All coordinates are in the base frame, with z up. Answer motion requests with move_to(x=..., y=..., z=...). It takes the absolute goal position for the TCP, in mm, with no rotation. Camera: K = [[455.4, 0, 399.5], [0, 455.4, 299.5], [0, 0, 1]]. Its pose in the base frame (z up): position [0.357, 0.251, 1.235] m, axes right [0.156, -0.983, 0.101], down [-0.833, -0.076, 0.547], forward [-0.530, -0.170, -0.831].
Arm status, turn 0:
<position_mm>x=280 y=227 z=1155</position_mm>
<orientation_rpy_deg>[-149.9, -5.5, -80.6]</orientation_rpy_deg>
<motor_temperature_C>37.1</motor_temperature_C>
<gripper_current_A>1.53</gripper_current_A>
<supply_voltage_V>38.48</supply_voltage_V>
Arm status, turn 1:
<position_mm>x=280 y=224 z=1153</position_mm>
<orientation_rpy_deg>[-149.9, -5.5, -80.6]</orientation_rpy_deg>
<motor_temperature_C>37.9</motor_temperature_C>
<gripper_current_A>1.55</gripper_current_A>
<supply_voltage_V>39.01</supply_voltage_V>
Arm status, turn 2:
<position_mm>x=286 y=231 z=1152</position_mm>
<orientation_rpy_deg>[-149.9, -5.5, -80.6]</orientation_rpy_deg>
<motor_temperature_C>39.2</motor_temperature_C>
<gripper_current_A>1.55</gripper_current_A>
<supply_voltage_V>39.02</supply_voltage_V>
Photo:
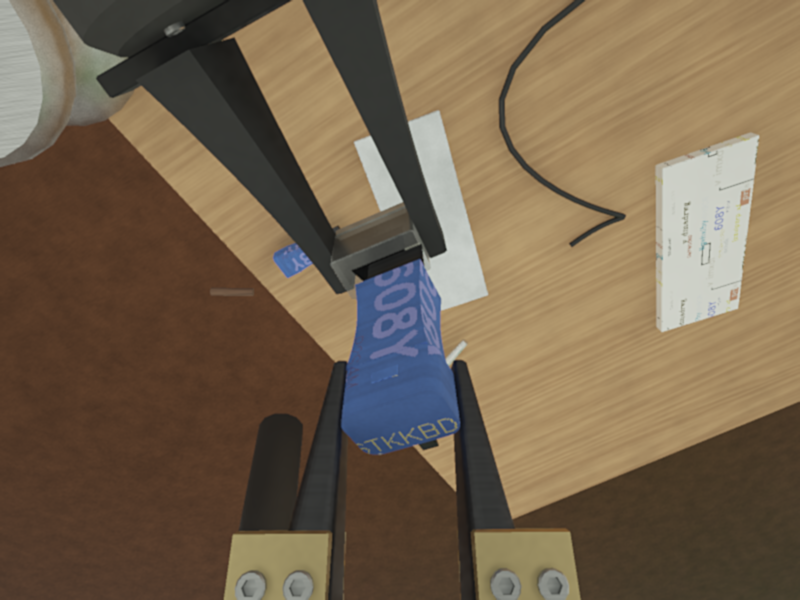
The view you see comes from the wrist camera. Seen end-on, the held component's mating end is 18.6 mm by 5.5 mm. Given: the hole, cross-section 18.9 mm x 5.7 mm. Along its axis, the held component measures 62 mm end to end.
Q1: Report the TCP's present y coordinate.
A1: 231
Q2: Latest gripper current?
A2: 1.55 A
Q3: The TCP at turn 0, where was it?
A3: x=280 y=227 z=1155
